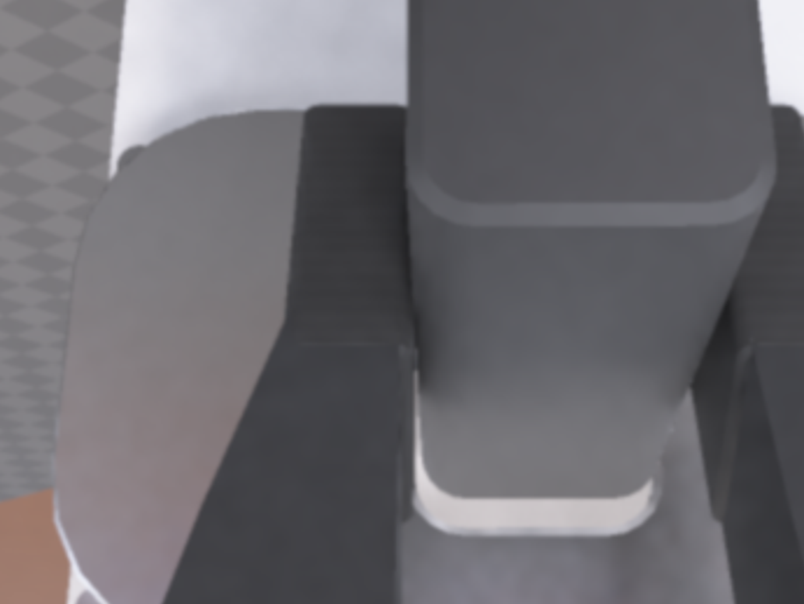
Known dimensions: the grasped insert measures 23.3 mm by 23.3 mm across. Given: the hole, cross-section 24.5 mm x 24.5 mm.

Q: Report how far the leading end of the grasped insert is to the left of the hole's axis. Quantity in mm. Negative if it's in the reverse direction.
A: 0
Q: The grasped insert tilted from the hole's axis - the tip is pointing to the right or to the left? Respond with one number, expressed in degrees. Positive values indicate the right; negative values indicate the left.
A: 0.3
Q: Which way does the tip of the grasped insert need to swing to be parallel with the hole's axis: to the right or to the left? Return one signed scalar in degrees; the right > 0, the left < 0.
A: -0.3
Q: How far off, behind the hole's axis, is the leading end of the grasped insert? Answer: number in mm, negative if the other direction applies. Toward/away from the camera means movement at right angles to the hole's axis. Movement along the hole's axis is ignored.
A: 0
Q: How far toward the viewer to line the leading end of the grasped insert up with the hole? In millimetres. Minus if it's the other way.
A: 0
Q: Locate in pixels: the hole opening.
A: [532, 408]
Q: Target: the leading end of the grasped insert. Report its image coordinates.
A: [536, 386]
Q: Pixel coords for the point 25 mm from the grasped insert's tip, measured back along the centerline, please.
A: [549, 297]
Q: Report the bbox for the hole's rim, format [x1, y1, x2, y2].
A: [415, 297, 656, 525]
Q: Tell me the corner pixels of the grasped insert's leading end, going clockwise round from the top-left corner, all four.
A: [431, 288], [635, 288], [647, 490], [431, 491]
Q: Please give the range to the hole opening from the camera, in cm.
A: 17.8 cm
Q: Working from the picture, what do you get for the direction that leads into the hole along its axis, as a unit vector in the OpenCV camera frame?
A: [0.00, 0.46, 0.89]
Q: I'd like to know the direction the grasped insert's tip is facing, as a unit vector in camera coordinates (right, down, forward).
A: [0.01, 0.46, 0.89]
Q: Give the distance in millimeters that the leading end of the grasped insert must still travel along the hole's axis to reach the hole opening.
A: 7 mm
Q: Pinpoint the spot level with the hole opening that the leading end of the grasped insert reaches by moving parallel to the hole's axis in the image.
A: [532, 408]
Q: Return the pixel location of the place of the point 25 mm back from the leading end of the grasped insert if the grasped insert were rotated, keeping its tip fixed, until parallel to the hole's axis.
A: [551, 297]
